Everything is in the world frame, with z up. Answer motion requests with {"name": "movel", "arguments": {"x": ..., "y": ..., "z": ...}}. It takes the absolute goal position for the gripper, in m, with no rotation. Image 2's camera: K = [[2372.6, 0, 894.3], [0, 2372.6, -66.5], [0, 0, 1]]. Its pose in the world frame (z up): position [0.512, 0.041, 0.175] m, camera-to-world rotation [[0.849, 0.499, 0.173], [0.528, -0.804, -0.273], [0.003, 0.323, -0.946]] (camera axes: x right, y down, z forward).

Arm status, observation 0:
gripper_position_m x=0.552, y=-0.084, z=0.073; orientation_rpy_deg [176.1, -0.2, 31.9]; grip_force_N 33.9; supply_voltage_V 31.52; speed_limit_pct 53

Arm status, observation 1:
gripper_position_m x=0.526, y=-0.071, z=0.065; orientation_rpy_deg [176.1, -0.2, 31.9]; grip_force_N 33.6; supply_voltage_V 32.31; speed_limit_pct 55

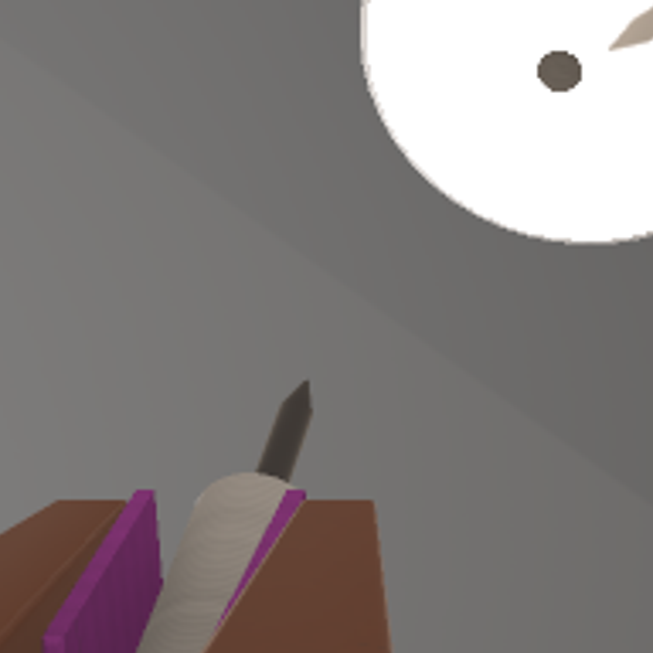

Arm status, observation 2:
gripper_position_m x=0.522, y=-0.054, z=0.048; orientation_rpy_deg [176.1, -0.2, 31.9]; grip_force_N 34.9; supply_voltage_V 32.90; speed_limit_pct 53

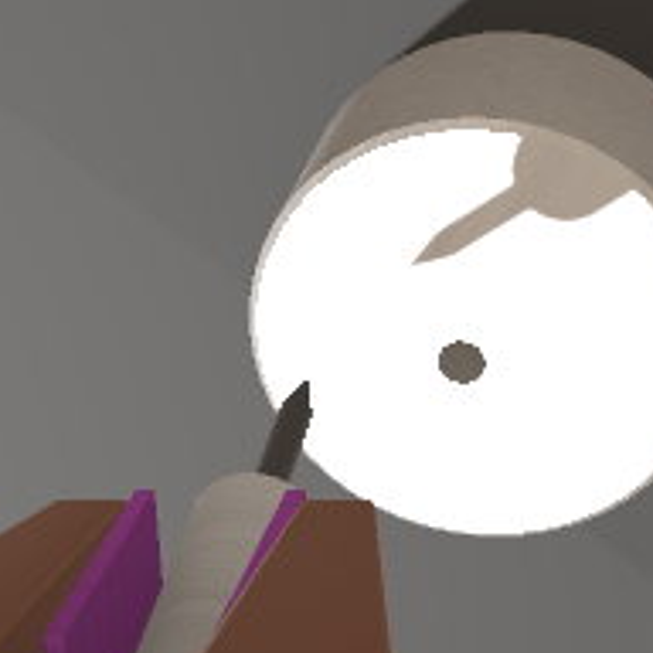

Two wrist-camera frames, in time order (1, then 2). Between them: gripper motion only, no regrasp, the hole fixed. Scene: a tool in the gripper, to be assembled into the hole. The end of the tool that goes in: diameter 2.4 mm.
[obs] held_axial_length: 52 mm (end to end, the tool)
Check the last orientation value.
[176.1, -0.2, 31.9]
